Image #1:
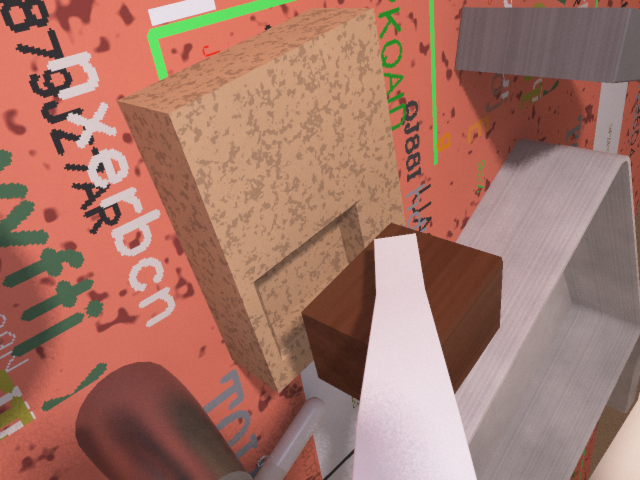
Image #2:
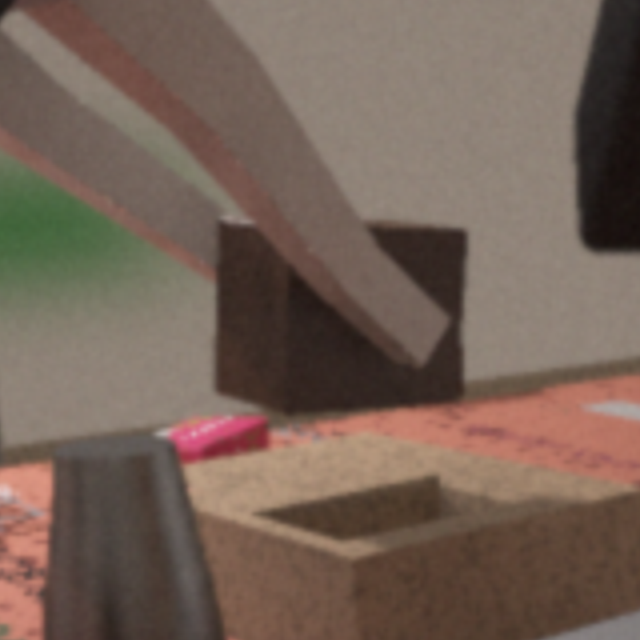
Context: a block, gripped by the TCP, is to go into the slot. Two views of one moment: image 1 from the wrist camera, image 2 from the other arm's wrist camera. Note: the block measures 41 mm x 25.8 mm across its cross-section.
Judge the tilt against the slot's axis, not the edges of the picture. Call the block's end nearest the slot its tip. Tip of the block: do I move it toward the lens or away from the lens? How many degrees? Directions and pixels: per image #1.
Away from the lens, 5.8°

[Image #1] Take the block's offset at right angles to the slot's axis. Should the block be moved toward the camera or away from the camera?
away from the camera

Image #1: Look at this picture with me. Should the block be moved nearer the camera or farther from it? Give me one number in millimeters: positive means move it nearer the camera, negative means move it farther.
-10.8 mm

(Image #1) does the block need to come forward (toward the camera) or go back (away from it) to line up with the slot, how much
back, 10.8 mm

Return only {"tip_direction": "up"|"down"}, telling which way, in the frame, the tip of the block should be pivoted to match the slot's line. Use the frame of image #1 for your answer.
{"tip_direction": "up"}

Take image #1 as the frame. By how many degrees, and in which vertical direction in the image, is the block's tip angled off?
2.0° down
